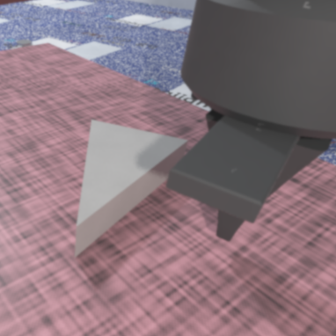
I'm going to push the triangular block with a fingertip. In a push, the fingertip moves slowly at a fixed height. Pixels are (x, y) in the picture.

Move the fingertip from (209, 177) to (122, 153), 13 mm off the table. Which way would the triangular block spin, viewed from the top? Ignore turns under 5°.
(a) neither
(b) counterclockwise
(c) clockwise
b
